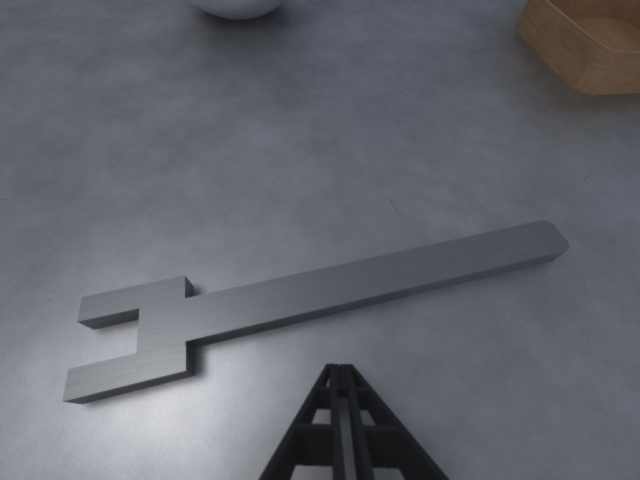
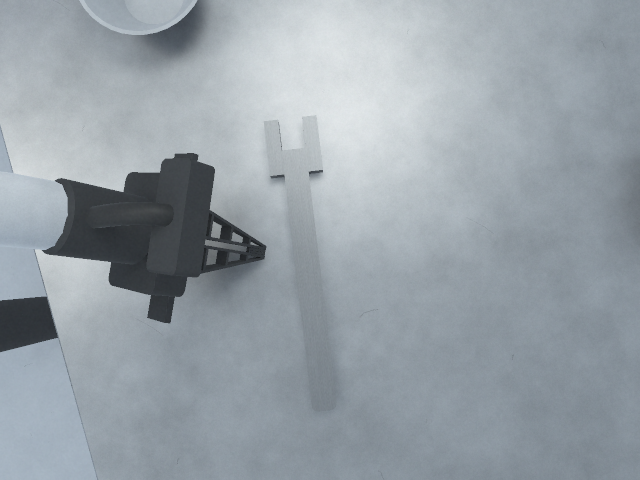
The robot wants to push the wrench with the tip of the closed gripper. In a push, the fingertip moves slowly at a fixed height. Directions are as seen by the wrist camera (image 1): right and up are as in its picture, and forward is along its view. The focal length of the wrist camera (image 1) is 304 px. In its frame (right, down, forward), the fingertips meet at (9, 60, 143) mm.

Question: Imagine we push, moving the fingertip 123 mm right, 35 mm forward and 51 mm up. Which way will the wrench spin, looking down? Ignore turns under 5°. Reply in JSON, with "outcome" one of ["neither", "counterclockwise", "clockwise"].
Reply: {"outcome": "neither"}
